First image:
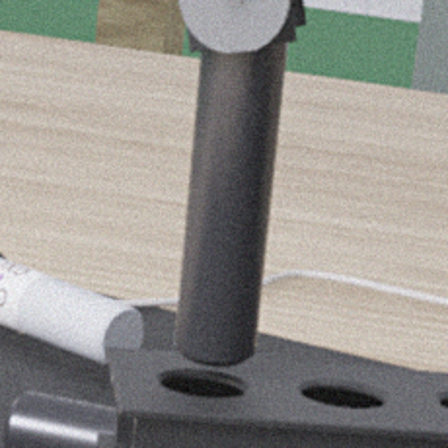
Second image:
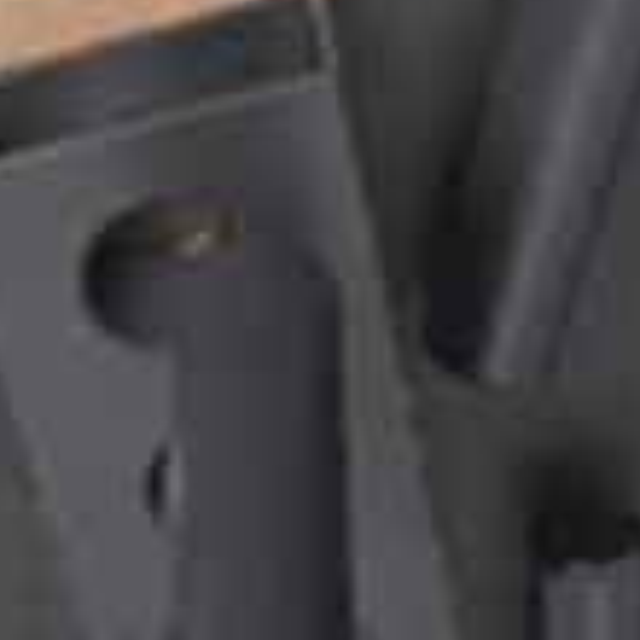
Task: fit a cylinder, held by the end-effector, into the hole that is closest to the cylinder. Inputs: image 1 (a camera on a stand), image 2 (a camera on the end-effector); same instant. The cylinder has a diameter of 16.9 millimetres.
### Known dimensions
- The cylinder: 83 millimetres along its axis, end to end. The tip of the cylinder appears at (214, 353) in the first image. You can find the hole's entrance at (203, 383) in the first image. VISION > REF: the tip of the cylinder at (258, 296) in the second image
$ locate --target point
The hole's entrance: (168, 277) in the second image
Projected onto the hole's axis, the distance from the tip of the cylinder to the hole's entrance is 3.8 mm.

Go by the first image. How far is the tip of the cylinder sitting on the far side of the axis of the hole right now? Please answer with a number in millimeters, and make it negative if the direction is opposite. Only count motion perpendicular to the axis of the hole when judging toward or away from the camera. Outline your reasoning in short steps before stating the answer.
The first image: tip at (214, 353), hole at (203, 383)
The second image: tip at (258, 296), hole at (168, 277)
Let g be the gap along the axis, d the offset away from the first image's camera, and s the offset to the right in the first image
s ≈ 1.5 mm
In the first image it looks 6.2 mm out along the axis: 0.96 g + 0.29 d = 6.2
In the second image it looks 8.9 mm across the axis (right is positive): 1.0 d - 0.04 s = 8.9
Solving: g = 3.8 mm, d = 9.0 mm
Answer: 9.0
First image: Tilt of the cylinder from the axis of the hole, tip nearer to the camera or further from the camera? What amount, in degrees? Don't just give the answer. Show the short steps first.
If it were straight, the cylinder would be seen about 74° from end-on
It's seen about 67° from end-on
Its tail end leans 74 - 67 = 7° nearer to the camera, so its tip points further from the camera
Answer: 7° further
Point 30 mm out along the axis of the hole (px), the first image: (219, 238)
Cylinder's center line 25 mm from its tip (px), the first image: (225, 239)
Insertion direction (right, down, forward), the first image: [-0.11, 0.93, 0.34]
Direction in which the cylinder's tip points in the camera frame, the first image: [-0.09, 0.89, 0.45]
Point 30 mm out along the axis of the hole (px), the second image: (194, 442)
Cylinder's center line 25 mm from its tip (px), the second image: (257, 435)
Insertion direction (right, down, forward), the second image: [0.02, -0.61, 0.79]
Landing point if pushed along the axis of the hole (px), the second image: (254, 277)
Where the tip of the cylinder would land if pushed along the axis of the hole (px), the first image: (212, 371)
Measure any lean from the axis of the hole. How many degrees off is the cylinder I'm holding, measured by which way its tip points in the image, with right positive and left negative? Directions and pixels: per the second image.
7°
